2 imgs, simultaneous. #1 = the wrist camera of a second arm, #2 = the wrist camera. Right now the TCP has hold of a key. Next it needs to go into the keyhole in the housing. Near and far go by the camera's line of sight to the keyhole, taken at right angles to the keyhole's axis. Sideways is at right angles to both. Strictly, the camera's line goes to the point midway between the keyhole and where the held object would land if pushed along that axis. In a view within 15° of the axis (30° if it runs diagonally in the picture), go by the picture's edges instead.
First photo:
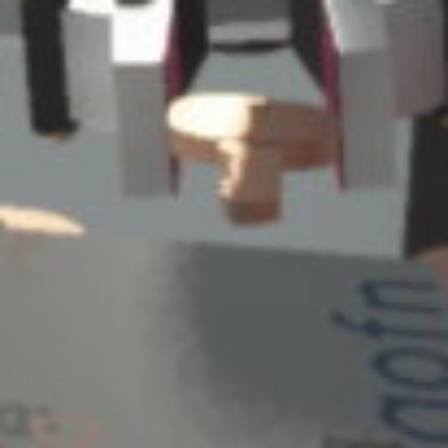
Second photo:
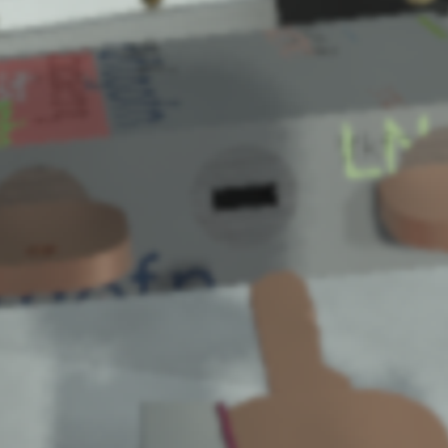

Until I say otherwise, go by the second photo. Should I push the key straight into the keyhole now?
No. Swing the key's back end 5° to the right and 5° toward the viewer, pivoting on its tip. Then guide it straight in.

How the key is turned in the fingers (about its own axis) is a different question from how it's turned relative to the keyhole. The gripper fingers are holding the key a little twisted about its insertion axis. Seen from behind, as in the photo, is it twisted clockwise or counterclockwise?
Counterclockwise

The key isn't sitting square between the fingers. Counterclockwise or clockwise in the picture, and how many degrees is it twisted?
Counterclockwise, 6°
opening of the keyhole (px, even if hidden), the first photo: (245, 344)
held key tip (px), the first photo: (243, 213)
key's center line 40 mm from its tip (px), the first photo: (254, 124)
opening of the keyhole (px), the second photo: (244, 197)
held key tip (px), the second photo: (282, 282)
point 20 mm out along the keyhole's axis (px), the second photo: (269, 251)
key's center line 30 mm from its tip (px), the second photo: (323, 436)
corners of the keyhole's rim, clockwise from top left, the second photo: (210, 188), (276, 181), (278, 206), (212, 212)
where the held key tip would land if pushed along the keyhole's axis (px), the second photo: (244, 197)
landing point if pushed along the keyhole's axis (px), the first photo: (245, 344)

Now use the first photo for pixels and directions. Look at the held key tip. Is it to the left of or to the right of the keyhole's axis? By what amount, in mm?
0.0 mm
